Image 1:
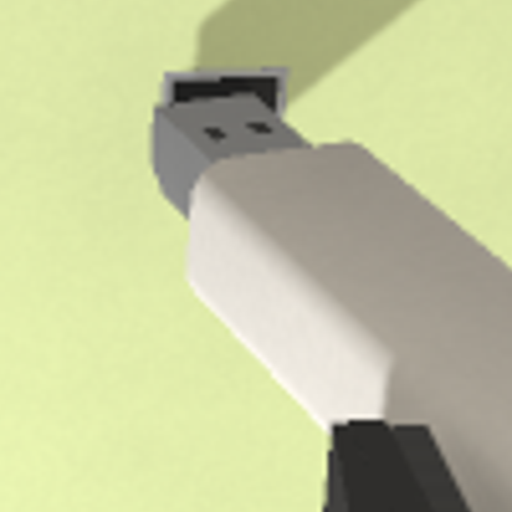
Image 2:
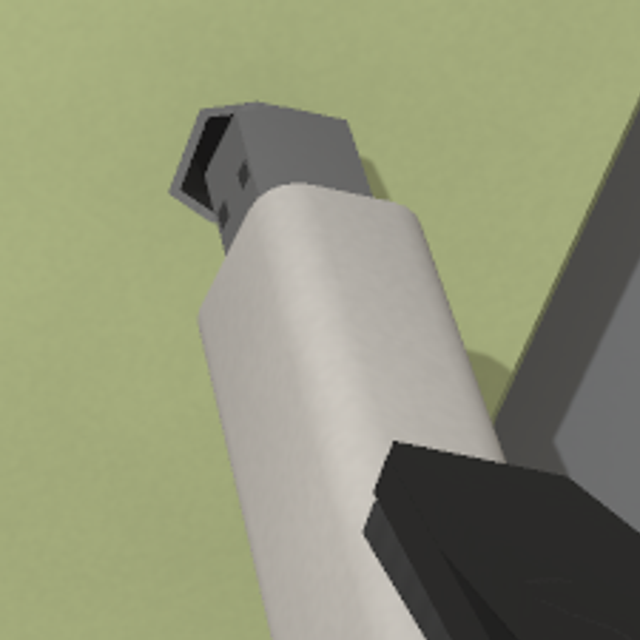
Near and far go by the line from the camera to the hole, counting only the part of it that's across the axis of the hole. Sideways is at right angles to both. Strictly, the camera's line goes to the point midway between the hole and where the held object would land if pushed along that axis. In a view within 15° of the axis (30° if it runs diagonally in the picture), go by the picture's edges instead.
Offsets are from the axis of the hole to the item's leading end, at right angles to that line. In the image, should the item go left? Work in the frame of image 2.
Yes
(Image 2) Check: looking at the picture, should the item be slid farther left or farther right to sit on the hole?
Farther left
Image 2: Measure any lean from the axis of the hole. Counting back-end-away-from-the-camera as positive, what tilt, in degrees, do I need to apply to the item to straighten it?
-8 degrees
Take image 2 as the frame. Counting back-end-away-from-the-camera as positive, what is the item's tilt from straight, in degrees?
8 degrees
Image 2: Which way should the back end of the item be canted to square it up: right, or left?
It should be canted right.
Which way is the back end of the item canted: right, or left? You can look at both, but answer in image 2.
It's canted left.
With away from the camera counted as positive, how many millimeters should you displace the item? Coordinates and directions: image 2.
2 mm
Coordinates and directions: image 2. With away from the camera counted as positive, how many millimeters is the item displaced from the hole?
-2 mm
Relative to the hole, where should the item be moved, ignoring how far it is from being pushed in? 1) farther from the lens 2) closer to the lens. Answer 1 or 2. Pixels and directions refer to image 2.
1
